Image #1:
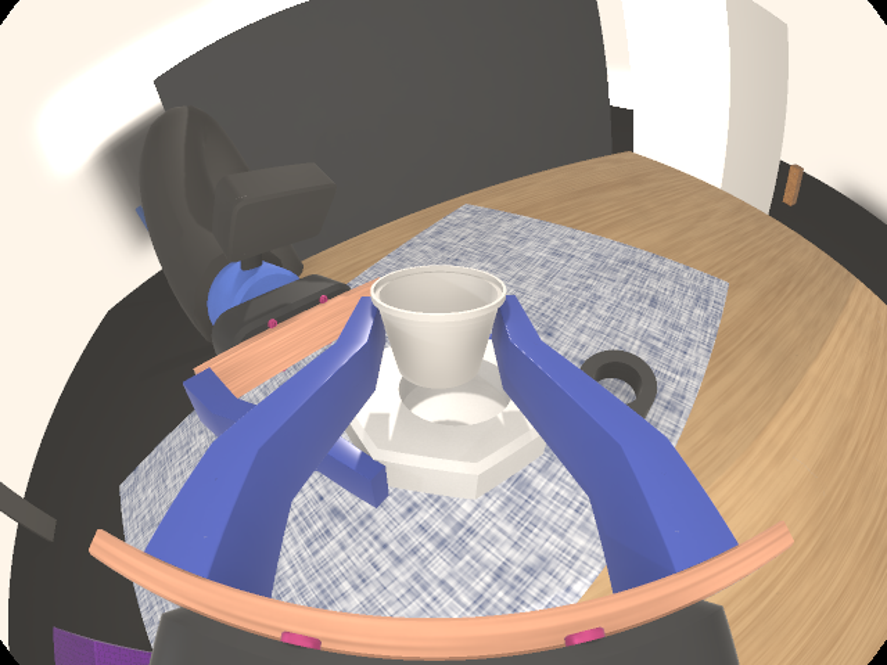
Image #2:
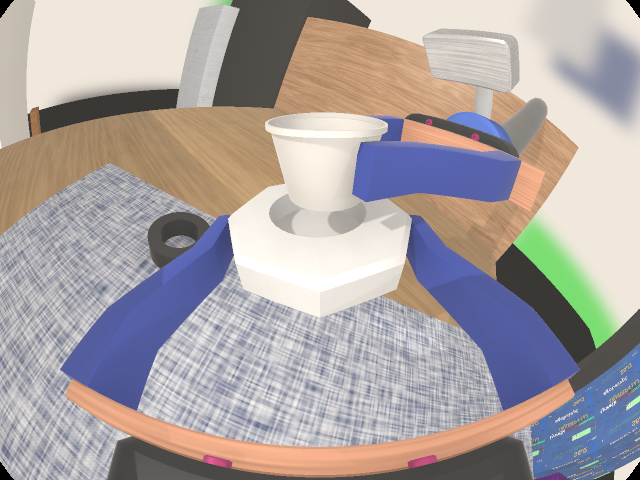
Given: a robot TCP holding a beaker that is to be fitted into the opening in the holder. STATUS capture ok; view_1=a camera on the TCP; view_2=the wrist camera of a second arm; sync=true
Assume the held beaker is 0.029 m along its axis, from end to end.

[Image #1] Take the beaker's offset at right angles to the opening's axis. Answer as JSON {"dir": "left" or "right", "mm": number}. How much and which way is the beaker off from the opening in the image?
{"dir": "left", "mm": 6.2}
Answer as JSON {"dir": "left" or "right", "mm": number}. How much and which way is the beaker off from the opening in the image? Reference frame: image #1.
{"dir": "left", "mm": 6.2}
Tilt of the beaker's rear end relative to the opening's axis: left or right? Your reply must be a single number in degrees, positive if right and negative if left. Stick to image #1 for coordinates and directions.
0.0
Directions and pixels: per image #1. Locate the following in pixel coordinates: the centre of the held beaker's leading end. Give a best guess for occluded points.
(439, 363)
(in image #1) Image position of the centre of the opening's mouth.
(455, 385)
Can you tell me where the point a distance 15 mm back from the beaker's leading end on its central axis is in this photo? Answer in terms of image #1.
(438, 325)
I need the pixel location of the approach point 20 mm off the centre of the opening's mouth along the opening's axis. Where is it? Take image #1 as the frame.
(456, 338)
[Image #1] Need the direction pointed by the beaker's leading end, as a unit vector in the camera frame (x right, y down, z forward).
[0.00, 0.88, 0.48]
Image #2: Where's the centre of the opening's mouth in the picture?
(317, 208)
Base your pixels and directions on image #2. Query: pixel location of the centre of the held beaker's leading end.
(325, 193)
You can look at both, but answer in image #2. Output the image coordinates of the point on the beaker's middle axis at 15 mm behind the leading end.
(326, 157)
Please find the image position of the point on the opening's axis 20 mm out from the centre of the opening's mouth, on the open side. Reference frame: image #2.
(317, 165)
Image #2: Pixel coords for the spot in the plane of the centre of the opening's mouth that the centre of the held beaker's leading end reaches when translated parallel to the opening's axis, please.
(325, 214)
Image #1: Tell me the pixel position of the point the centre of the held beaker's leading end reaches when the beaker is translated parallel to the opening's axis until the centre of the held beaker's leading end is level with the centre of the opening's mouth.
(439, 385)
